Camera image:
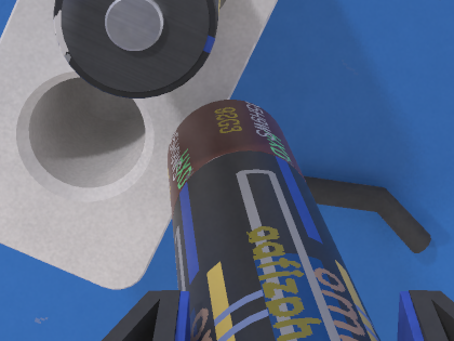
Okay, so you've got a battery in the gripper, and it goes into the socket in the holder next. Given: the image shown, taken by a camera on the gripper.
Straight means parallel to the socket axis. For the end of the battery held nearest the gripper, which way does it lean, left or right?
right
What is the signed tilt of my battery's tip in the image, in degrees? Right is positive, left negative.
-7°
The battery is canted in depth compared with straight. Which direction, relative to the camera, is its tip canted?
Away from the camera
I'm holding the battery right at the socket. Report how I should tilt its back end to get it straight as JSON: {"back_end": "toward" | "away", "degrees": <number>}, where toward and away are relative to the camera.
{"back_end": "away", "degrees": 2}
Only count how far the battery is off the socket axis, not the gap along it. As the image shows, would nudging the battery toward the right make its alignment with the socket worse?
Yes
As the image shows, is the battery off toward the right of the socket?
Yes
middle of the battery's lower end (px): [227, 156]
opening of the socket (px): [85, 137]
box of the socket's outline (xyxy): [26, 80, 144, 192]
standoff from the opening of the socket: 5.6 mm
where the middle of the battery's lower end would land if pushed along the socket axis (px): [228, 142]
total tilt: 8°
